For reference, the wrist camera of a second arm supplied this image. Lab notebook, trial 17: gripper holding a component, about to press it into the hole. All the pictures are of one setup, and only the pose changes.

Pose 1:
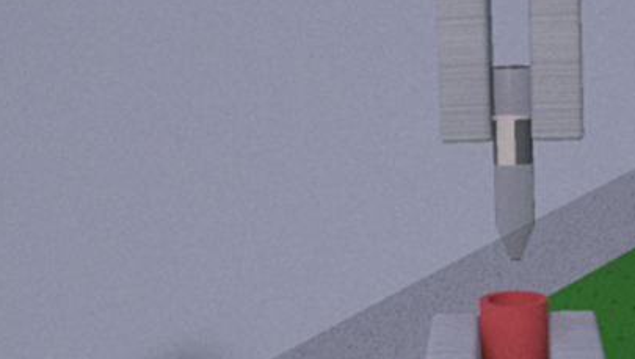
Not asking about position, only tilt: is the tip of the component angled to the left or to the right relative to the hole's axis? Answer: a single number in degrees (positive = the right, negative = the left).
0
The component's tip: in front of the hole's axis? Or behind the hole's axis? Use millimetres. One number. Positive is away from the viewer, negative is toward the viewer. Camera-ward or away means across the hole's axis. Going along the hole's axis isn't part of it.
4
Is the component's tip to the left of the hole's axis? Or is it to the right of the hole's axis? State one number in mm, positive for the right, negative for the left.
1
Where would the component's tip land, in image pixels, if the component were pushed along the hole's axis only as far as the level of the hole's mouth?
(516, 295)

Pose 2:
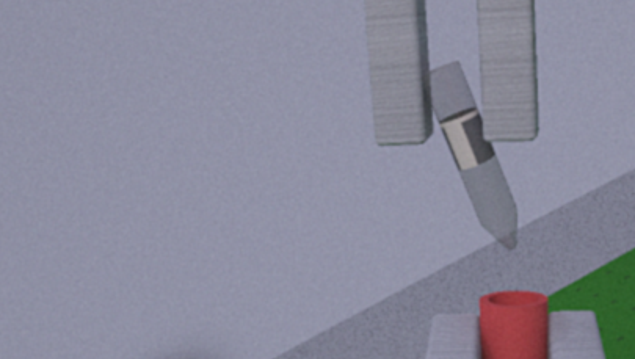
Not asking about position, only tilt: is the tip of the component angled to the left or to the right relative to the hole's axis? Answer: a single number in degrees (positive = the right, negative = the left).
19
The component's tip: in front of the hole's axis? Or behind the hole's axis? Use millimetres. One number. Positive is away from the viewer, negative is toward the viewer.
4
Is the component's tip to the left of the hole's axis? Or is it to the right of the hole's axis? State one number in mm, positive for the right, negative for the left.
0
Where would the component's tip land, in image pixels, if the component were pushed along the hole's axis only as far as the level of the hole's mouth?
(512, 295)

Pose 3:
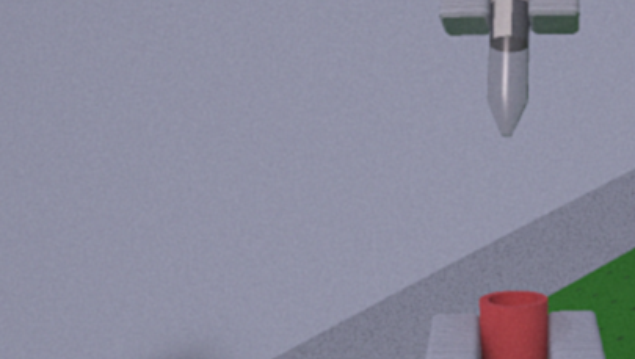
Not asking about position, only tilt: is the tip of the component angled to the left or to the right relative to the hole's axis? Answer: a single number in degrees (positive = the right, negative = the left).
-3
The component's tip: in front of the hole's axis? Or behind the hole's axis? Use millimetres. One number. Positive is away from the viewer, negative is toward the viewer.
-2
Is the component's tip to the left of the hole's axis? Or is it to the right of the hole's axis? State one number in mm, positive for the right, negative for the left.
-1
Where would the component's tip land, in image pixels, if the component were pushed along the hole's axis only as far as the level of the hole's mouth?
(510, 301)

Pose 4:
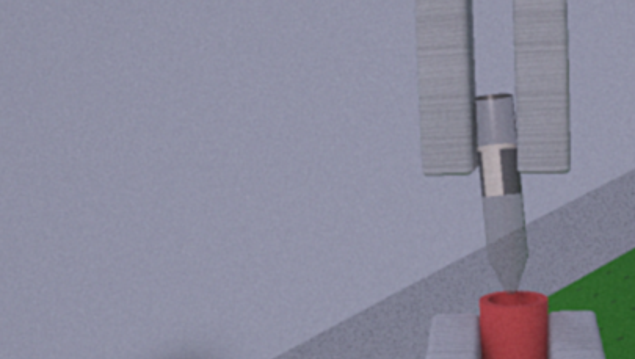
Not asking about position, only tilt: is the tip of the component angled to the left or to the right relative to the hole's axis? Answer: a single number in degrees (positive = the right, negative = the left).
4
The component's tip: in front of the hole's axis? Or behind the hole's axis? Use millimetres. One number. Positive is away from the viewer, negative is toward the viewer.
-4
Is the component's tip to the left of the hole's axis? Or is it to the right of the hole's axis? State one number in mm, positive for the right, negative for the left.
0
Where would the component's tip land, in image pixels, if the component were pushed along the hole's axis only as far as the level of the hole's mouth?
(511, 302)

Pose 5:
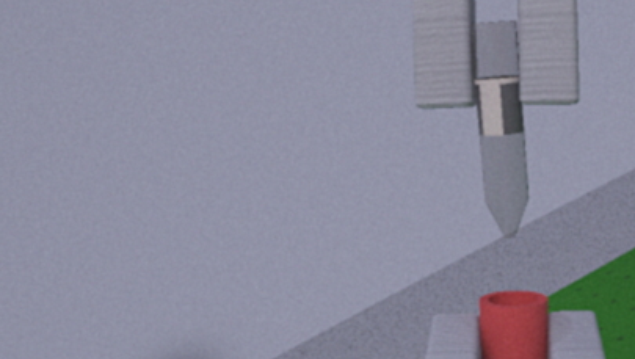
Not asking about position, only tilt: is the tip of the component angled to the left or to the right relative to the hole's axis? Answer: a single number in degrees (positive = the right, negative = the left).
3
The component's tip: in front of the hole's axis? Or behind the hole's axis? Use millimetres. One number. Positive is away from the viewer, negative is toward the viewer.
-14
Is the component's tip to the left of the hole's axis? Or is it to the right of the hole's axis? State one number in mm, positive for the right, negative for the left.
-1
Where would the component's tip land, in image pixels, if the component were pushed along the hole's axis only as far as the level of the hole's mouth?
(511, 312)

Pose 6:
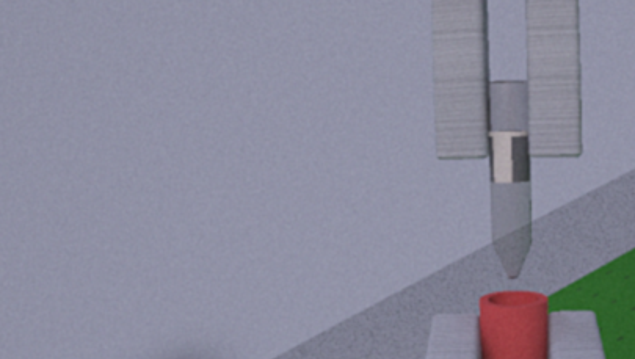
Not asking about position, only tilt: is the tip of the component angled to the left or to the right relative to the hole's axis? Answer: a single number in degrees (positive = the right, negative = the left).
0
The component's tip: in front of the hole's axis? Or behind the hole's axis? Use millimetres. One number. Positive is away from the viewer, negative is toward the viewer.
0
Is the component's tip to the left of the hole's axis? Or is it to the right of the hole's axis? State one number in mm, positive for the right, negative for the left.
0
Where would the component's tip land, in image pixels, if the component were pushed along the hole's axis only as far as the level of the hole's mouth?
(513, 298)

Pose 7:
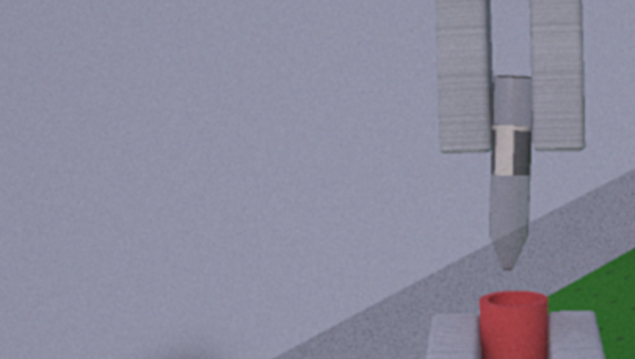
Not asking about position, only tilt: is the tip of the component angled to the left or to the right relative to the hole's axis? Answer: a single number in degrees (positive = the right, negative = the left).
-3
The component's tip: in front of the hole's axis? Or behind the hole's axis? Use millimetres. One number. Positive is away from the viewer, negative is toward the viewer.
3
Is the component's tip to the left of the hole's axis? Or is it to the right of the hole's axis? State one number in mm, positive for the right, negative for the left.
-1
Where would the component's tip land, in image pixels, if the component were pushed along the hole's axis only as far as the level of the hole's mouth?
(508, 295)

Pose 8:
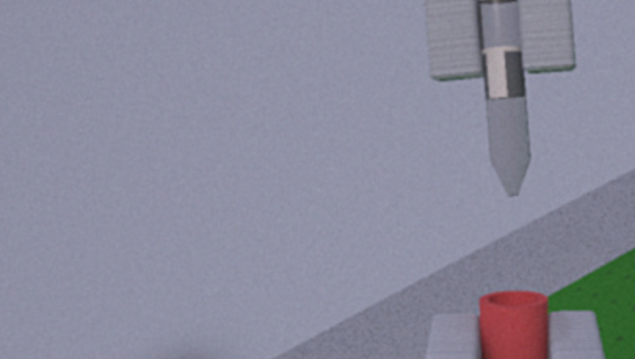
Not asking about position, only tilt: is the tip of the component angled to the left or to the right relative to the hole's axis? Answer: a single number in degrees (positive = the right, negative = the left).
3
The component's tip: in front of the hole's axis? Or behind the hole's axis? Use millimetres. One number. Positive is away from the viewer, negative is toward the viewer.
1
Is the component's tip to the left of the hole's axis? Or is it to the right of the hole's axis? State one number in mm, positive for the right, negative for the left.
1
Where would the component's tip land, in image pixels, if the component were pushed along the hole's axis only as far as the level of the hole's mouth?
(515, 297)
